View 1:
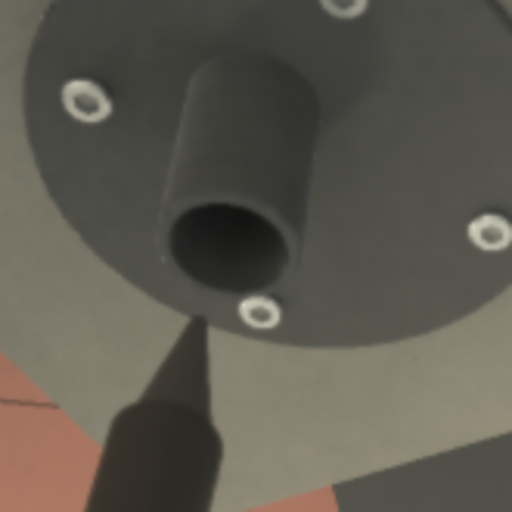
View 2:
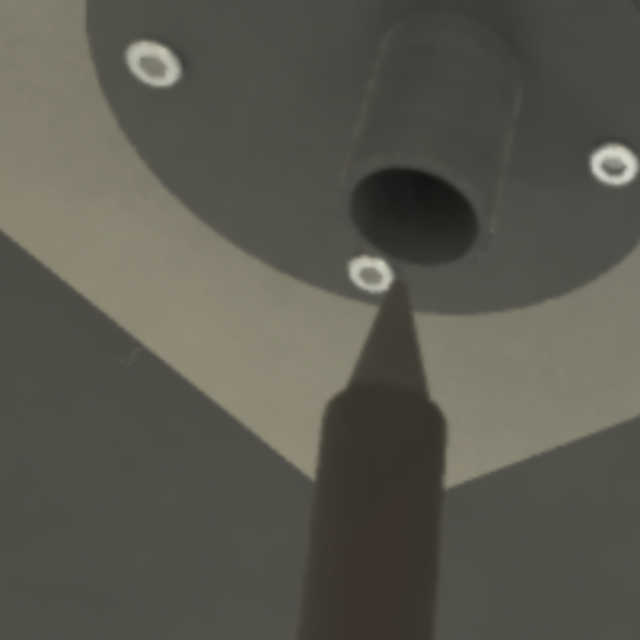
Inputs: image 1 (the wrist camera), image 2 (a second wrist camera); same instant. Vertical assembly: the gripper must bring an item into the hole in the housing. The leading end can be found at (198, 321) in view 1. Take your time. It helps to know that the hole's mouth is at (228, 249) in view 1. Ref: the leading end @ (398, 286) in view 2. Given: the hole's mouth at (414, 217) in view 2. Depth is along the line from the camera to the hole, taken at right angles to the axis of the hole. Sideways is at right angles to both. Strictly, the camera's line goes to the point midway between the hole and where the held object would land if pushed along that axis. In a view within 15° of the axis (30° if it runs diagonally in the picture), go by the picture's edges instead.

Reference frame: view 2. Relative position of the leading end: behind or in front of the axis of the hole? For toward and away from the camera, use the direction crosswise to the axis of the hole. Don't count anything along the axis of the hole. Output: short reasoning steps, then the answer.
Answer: View 2: leading end at (398, 286), hole at (414, 217)
View 1: leading end at (198, 321), hole at (228, 249)
Let g be the gap along the axis, d the offset away from view 2's camera, and s the offset to the right in view 2
s ≈ 0.1 mm
In view 2 it looks 7.2 mm out along the axis: 0.68 g + 0.73 d = 7.2
In view 1 it looks -1.8 mm across the axis (right is positive): 0.98 d + 0.17 s = -1.8
Solving: g = 12.6 mm, d = -1.9 mm
So: In front
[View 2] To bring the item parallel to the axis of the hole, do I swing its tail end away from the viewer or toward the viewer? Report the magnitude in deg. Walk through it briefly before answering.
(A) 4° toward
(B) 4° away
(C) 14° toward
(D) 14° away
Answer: Leading end at (398, 286)
30 mm back along its center line: (378, 507)
If it were straight, that would be at (340, 512)
The difference has a component of 12.4 px toward the viewer
At about 6.53 px/mm, that's 12.4 / 6.53 = 1.9 mm
Its tail end leans asin(1.9 / 30) = 4° that way, so its leading end points away from the viewer
So: B
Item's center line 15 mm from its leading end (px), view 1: (174, 412)
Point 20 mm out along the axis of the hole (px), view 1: (205, 378)
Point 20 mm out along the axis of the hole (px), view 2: (380, 350)
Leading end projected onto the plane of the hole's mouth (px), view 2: (418, 206)
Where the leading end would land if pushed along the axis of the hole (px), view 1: (213, 243)
